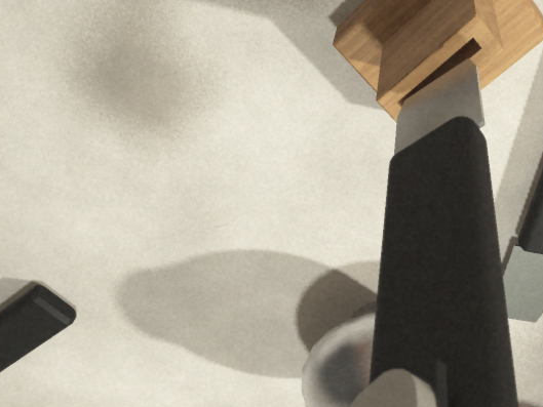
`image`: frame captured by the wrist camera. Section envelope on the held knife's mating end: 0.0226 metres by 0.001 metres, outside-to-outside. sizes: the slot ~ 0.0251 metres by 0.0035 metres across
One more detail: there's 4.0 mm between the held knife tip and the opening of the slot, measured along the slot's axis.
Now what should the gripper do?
Roll the held knife 7° counterclockwise, as seen from its back end. Then guide it straight in.
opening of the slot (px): (438, 76)
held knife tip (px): (436, 80)
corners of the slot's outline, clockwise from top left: (396, 102), (473, 37), (481, 48), (405, 112)
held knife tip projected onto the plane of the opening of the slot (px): (436, 74)
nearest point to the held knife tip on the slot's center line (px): (438, 82)
